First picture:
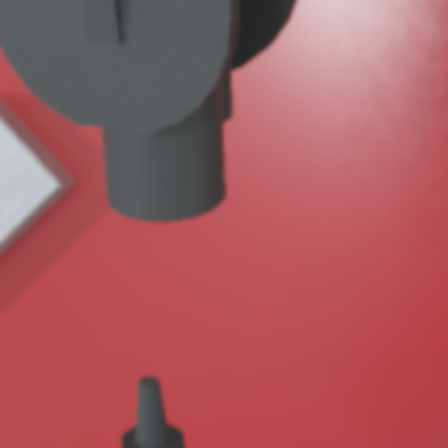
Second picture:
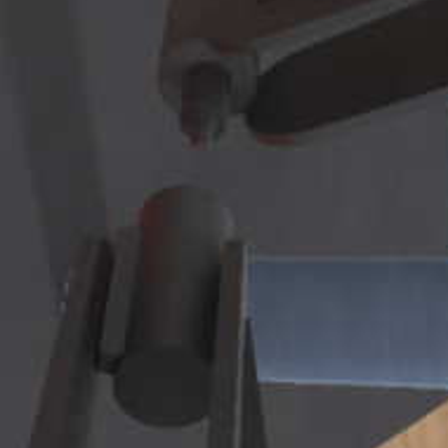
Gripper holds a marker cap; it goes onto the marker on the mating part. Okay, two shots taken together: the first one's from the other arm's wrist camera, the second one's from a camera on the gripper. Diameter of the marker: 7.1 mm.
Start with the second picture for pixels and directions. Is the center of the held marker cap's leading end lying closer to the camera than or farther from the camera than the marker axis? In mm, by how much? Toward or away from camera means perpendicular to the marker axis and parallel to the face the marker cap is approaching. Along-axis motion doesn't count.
2.9 mm closer
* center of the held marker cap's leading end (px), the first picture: (166, 199)
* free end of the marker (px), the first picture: (148, 380)
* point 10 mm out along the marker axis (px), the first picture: (142, 289)
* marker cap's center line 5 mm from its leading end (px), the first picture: (163, 149)
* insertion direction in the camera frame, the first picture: [0.02, 0.90, 0.44]
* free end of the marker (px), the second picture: (199, 150)
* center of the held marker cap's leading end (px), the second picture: (185, 222)
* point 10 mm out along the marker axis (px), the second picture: (194, 195)
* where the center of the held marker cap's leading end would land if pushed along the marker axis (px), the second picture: (196, 131)
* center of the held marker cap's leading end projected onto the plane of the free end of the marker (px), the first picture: (177, 383)
